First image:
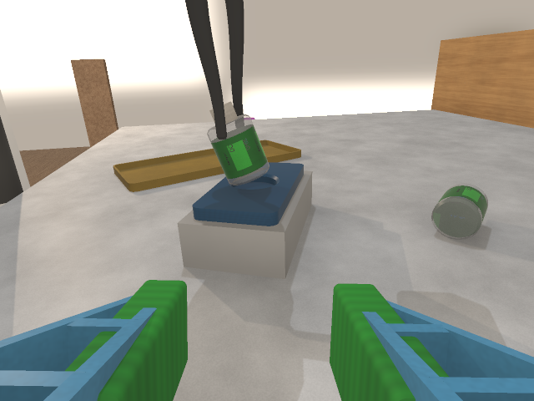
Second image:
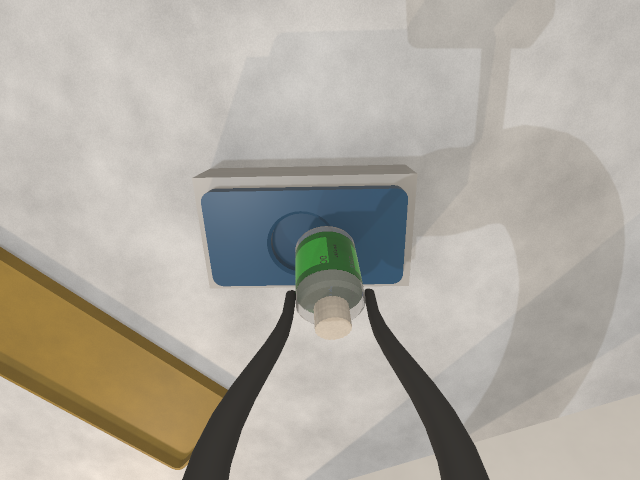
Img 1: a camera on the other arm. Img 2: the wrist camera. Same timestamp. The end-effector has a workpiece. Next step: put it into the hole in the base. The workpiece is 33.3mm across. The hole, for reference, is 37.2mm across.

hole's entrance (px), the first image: [253, 180]
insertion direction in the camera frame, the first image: [0.03, 0.93, 0.37]
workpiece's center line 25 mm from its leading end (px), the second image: [328, 279]
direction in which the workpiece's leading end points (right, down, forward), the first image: [0.36, 0.87, 0.33]
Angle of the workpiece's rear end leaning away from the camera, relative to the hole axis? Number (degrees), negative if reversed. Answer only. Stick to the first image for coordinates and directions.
2
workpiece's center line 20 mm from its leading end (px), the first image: [239, 152]
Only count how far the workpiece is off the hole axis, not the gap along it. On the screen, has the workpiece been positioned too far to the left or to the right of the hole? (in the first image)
It has been positioned too far to the left.
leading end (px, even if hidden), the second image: [324, 247]
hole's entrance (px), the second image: [302, 244]
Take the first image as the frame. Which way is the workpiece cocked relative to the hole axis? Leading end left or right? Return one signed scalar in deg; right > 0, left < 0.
19
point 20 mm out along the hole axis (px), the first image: [252, 156]
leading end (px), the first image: [250, 176]
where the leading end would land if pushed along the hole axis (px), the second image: [325, 242]
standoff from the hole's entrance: 8.1 mm
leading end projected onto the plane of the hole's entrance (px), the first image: [250, 186]
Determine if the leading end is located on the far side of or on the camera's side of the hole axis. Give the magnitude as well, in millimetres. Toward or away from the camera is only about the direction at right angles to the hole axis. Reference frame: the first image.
13.4 mm to the camera's side
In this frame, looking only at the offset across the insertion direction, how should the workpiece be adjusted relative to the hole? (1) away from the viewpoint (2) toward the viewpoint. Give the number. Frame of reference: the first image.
1
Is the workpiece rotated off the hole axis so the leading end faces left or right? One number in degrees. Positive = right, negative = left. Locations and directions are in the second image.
-7
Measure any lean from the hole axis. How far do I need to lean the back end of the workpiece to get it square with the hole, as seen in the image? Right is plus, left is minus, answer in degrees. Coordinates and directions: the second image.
-7°
